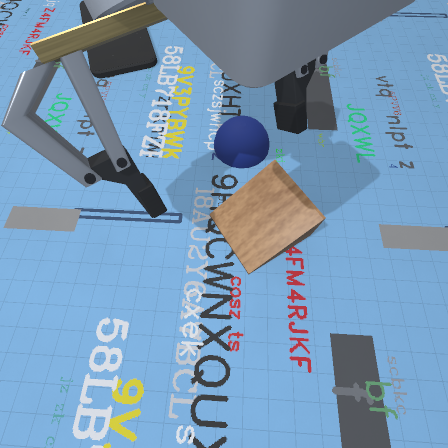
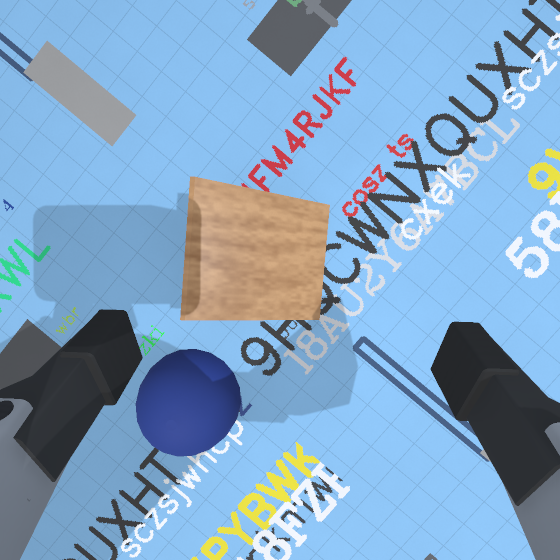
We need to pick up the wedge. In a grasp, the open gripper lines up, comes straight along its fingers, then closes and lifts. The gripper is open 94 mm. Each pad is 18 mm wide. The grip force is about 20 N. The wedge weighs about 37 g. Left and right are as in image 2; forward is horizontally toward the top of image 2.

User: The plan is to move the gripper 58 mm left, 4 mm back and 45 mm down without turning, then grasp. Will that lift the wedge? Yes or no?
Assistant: No
